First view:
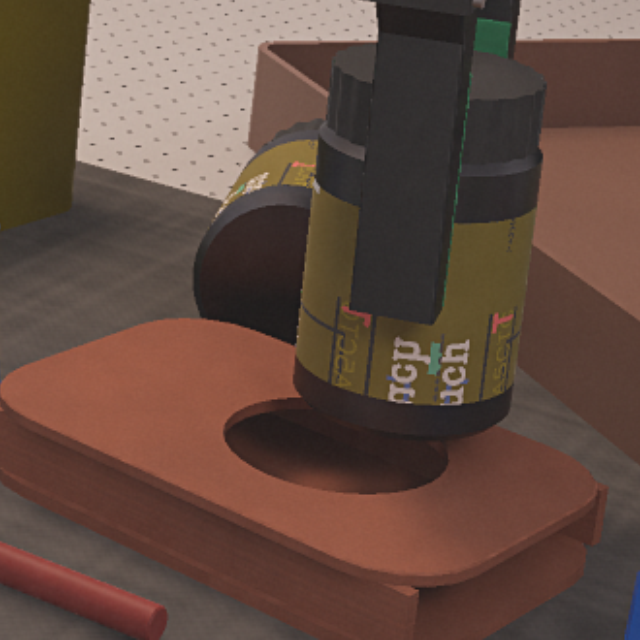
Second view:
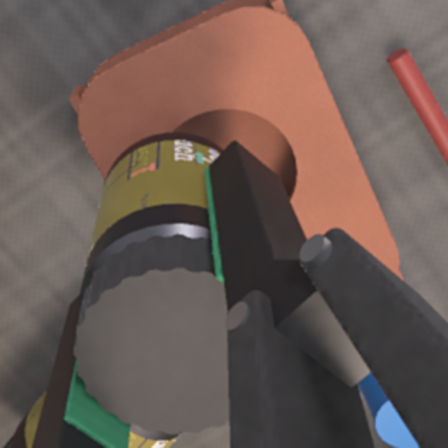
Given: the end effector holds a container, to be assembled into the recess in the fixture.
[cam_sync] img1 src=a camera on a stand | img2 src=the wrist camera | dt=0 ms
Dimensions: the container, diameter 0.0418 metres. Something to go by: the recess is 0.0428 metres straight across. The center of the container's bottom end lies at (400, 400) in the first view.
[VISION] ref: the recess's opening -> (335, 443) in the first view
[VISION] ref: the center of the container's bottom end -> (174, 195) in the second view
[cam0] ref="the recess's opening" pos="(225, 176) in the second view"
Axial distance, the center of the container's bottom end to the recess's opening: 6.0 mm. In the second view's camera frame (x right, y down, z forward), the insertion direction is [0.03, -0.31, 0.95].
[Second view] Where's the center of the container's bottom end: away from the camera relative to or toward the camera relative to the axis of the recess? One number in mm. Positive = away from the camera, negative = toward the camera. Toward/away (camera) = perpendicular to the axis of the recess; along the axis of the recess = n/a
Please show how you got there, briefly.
The second view: leading end at (174, 195), recess at (225, 176)
The first view: leading end at (400, 400), recess at (335, 443)
Let g be the gap along the axis, d the offset away from the second view's camera, and s the offset to the right in the second view
s ≈ -15.5 mm
In the second view it looks 3.2 mm out along the axis: 0.43 g + 0.9 d + 0.08 s = 3.2
In the first view it looks 9.9 mm out along the axis: 0.92 g + 0.32 d - 0.24 s = 9.9
Solving: g = 6.0 mm, d = 2.1 mm
Answer: +2.1

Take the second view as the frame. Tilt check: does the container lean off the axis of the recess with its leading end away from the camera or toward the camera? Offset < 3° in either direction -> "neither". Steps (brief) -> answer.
Leading end at (174, 195)
50 mm back along its center line: (175, 303)
If it were straight, that would be at (174, 300)
The difference has a component of 3.4 px away from the camera
At about 3.91 px/mm, that's 3.4 / 3.91 = 0.9 mm
Its rear end leans asin(0.9 / 50) = 1° that way, so its leading end points toward the camera
Answer: neither
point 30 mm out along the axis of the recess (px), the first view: (354, 295)
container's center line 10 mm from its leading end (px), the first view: (405, 352)
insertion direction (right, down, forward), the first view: [-0.09, 0.96, 0.27]
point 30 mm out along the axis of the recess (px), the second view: (234, 226)
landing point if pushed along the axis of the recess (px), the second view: (174, 186)
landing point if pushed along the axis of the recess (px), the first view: (396, 429)

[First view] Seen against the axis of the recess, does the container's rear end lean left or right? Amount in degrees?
left, 1°
